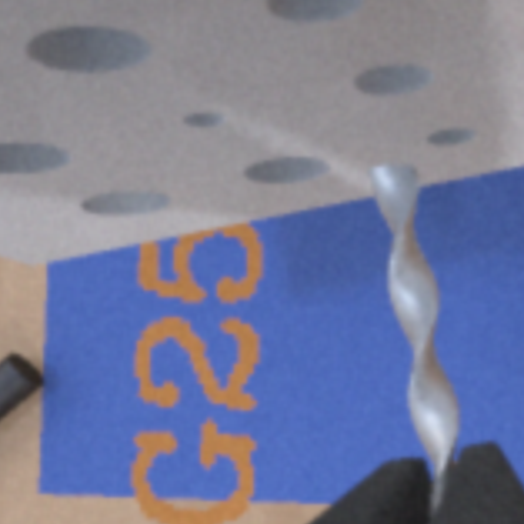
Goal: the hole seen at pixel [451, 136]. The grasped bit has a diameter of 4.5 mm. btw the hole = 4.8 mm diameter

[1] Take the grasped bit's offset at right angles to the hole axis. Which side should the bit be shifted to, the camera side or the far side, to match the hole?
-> The far side, 1.6 mm.
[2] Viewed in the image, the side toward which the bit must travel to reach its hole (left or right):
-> Right
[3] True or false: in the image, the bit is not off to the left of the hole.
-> False
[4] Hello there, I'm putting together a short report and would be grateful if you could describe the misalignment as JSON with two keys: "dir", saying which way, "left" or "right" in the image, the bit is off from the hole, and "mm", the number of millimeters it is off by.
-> {"dir": "left", "mm": 6.0}
